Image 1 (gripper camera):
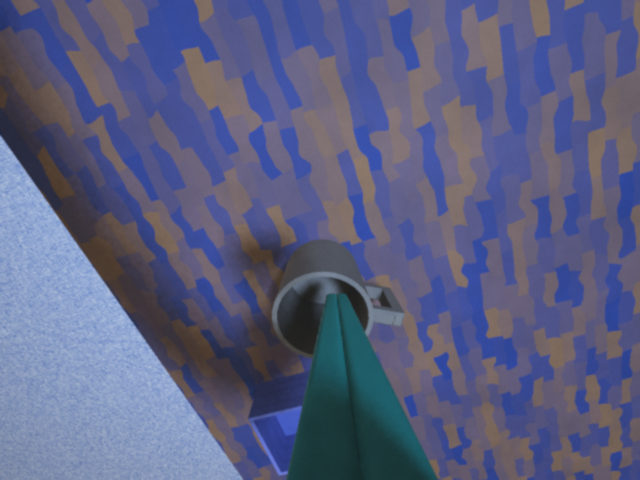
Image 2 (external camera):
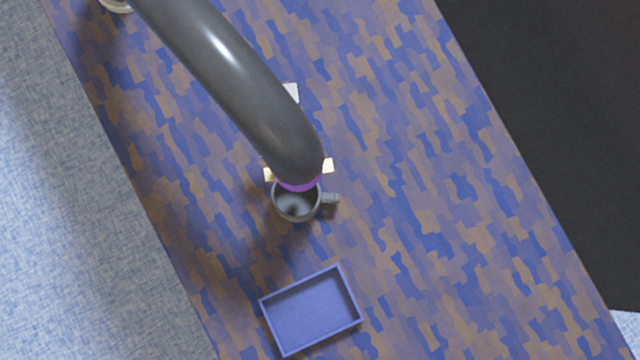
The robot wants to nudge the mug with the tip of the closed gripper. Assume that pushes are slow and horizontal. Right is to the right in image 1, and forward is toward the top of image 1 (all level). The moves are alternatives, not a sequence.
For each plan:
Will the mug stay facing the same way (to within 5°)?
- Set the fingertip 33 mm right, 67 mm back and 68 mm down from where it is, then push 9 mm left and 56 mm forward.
No.
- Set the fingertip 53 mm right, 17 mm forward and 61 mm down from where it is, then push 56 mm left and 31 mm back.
No.
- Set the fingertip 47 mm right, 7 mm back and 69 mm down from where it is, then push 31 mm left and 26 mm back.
No.
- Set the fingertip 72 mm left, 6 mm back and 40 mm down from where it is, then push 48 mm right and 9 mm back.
Yes.
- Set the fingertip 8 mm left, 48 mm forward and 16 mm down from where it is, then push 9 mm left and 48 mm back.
No.
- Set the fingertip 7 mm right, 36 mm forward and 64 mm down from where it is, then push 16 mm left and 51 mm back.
No.
